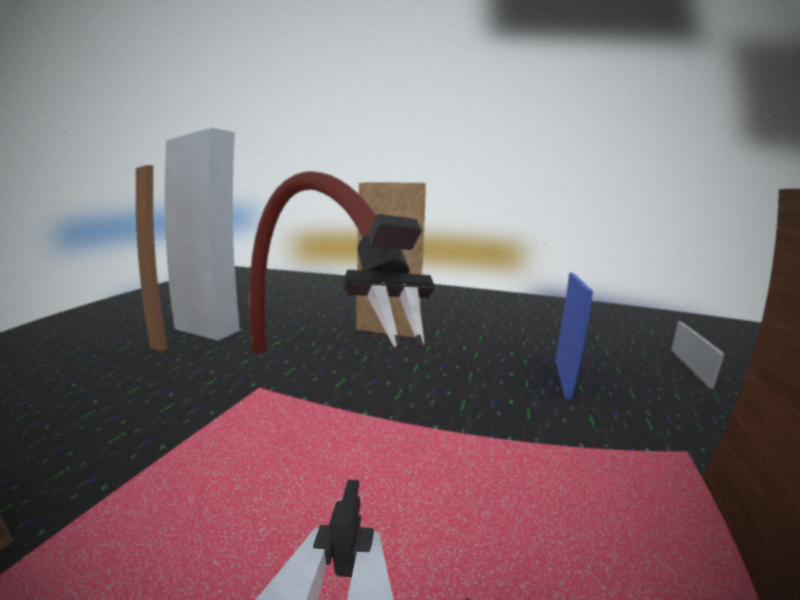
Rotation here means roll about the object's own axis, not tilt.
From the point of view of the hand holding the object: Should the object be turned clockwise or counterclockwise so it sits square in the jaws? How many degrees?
0 degrees

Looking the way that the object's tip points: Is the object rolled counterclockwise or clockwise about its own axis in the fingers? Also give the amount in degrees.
0 degrees
